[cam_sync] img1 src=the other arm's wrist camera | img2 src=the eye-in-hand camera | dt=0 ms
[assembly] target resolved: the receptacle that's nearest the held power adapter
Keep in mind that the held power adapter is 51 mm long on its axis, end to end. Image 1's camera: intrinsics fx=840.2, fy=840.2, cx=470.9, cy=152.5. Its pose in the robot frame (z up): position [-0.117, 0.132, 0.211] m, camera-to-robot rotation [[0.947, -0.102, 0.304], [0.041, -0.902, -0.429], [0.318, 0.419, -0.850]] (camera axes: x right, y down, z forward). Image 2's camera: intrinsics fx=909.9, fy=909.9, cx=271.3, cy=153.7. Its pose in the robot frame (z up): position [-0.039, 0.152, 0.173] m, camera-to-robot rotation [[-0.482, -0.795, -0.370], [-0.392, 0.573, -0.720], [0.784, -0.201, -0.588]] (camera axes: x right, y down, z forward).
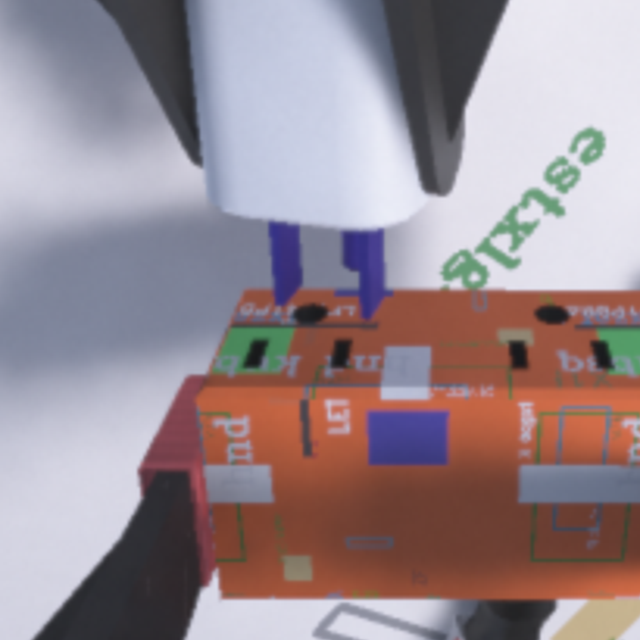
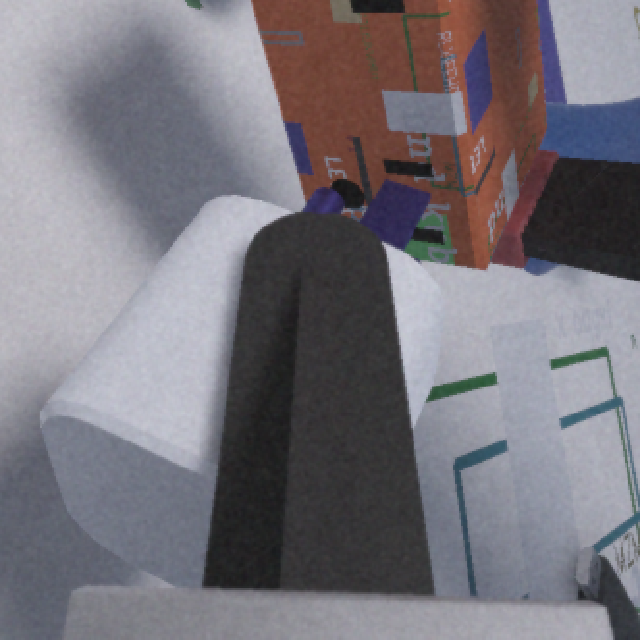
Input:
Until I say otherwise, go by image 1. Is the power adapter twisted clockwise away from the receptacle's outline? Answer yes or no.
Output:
Yes

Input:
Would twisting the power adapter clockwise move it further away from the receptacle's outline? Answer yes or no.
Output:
Yes

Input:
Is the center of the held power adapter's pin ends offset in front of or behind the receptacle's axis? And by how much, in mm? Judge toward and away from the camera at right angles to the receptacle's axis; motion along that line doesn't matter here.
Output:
in front, 4.8 mm

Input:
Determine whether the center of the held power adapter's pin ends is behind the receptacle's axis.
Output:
no
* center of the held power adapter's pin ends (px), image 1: [344, 284]
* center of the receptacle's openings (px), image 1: [304, 333]
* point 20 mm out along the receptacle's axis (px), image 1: [296, 218]
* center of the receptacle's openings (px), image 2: [382, 198]
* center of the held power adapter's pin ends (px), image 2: [369, 211]
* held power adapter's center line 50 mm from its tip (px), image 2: [183, 522]
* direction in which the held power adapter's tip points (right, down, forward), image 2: [0.45, -0.59, 0.68]
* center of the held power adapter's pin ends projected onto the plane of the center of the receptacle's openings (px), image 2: [397, 163]
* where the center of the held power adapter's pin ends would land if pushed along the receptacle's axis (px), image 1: [346, 347]
